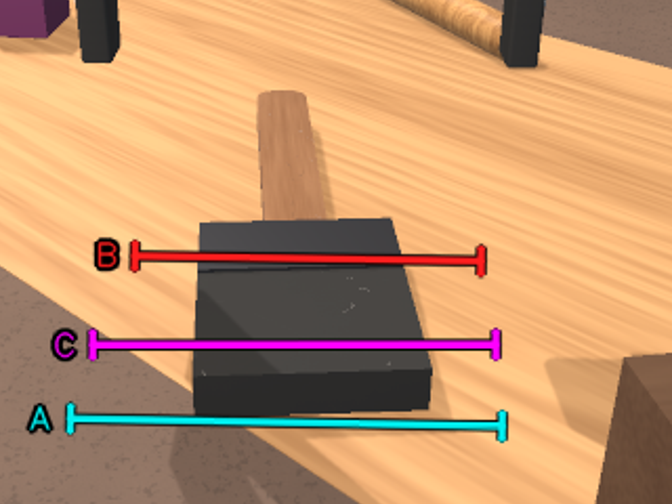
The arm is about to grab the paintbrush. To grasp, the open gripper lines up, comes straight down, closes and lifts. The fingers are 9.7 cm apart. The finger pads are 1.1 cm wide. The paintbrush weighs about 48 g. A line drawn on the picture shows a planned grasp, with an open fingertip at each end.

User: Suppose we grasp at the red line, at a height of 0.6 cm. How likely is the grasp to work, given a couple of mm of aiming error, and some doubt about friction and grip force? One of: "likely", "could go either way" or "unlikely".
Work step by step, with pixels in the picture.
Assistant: Open fingertips: [134, 255] and [481, 261]
Way in: clear.
The fingers overlap it by 0.7 cm from their tips.
Width at the pads: 5.5 cm
Once gripped, the pads press on it about 5° from head-on.
Weight: about 48 g
Center of mass: [296, 247], 0.5 cm horizontally from the middle of where it's gripped
The pads can hold that.
Answer: likely
